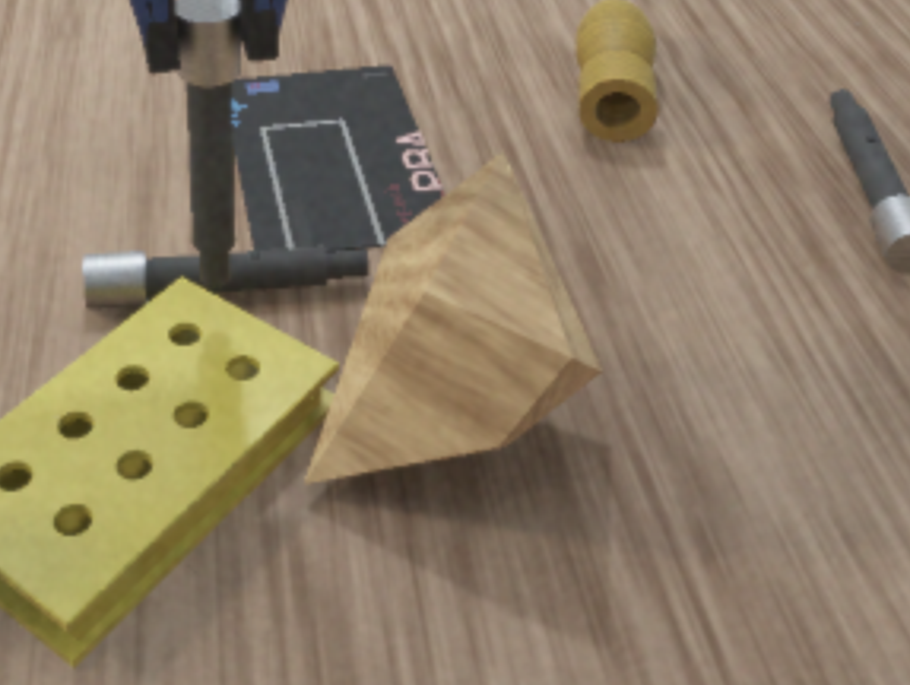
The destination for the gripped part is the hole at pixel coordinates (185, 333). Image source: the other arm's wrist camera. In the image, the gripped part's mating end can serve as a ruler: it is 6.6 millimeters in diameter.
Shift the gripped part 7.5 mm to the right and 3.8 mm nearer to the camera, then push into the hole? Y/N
No. That move goes the wrong way. Move the gripped part 7.5 mm to the left and 3.8 mm nearer to the camera. Then guide it straight in.

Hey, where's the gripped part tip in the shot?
(214, 278)

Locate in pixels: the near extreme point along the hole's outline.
(185, 345)

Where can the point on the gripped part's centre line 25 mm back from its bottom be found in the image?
(212, 187)

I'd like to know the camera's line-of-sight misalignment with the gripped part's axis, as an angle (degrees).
49

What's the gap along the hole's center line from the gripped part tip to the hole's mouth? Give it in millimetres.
12.1 mm

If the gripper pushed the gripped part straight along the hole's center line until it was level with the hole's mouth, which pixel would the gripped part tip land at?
(217, 319)

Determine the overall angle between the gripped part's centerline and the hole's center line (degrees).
1
